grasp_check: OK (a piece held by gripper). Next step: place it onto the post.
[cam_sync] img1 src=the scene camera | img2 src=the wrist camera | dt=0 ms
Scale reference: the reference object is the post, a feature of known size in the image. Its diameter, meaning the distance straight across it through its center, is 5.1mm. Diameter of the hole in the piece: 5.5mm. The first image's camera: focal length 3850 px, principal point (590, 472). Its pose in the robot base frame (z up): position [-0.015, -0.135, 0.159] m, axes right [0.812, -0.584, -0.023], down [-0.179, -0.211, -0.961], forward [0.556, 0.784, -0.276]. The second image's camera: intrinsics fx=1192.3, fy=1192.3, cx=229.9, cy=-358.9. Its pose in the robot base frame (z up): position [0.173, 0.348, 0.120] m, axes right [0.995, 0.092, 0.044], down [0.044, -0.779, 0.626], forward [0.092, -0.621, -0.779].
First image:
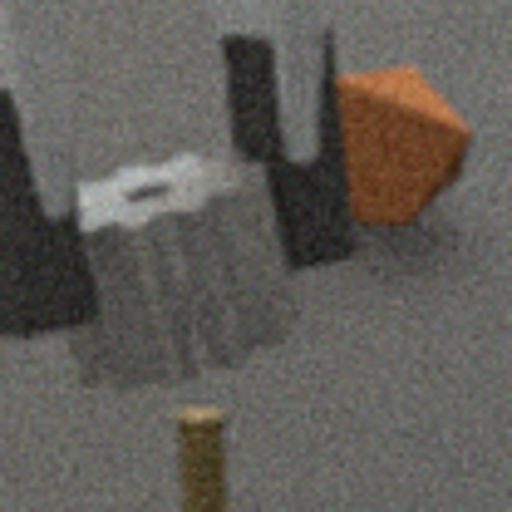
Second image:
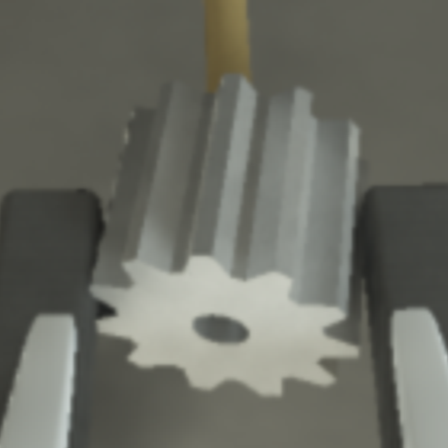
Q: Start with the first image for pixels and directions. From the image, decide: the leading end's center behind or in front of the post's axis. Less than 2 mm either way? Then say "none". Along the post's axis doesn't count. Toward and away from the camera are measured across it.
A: Behind

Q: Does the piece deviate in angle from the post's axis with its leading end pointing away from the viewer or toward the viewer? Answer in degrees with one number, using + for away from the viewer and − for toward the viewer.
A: 3

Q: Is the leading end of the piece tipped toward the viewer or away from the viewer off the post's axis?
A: Away

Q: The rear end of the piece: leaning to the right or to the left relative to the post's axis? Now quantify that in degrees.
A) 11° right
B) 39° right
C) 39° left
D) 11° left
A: D

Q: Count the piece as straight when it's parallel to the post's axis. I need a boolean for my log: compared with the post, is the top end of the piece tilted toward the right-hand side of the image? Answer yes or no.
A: no

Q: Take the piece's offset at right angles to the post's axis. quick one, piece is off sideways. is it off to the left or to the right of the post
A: to the left

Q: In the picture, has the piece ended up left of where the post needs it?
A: Yes
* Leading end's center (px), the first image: (189, 347)
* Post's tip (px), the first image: (200, 413)
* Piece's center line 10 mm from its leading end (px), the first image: (167, 263)
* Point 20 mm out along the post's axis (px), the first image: (190, 236)
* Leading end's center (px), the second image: (247, 148)
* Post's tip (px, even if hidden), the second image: (230, 109)
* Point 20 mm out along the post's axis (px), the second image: (239, 299)
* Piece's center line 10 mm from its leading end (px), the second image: (233, 241)
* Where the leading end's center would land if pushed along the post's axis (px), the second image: (244, 91)
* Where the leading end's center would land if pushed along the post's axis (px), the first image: (192, 405)

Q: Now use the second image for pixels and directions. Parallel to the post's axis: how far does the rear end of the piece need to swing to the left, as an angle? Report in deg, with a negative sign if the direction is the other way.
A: -11

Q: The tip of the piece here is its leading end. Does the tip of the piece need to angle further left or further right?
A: Further left

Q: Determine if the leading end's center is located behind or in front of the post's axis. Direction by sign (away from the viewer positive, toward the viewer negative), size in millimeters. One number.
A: -3.6

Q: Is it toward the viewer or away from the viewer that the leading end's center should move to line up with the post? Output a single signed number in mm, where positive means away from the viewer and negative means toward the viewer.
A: 3.6
